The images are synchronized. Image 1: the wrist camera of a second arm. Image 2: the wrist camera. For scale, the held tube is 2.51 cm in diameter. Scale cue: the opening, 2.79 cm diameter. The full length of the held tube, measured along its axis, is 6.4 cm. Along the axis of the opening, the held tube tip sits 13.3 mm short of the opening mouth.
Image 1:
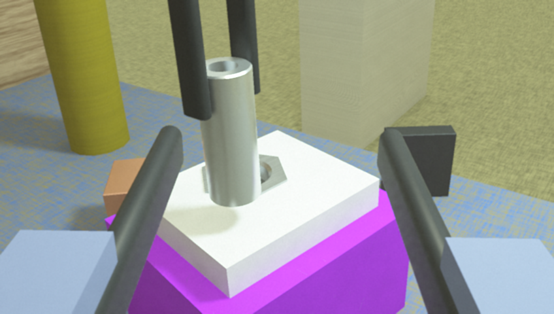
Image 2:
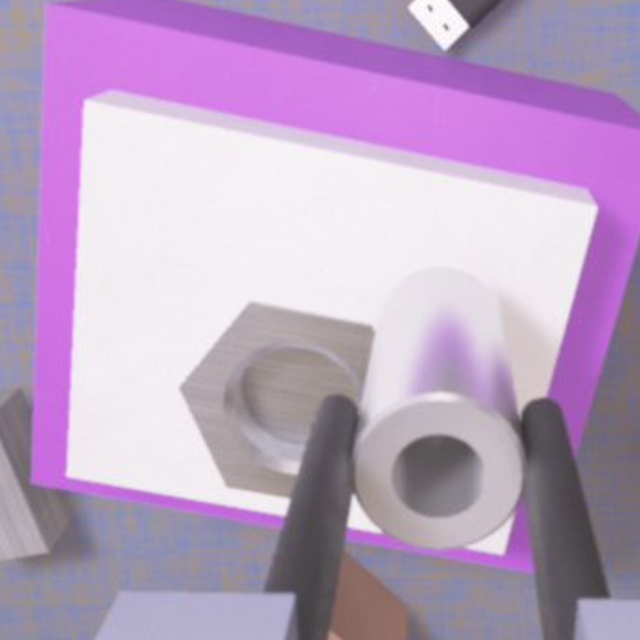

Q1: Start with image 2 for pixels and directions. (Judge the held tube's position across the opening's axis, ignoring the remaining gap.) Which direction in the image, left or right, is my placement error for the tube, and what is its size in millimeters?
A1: Right, 26 mm

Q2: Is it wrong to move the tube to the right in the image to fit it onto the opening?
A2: Yes

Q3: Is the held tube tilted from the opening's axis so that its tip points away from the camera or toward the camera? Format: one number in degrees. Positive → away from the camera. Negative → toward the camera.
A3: 0

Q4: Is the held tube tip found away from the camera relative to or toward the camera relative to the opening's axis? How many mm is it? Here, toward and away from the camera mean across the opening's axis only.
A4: 30 mm toward
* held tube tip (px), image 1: (235, 192)
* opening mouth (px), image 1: (243, 172)
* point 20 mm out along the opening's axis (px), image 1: (240, 141)
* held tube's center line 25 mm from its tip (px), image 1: (230, 146)
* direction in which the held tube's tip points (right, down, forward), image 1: [0.05, 0.87, 0.49]
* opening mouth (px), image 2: (295, 410)
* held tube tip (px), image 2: (441, 329)
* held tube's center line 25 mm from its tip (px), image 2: (440, 375)
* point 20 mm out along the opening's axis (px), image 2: (282, 449)
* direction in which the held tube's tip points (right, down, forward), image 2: [0.01, -0.44, 0.90]
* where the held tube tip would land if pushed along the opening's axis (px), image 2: (441, 308)
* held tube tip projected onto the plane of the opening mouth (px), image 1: (237, 214)
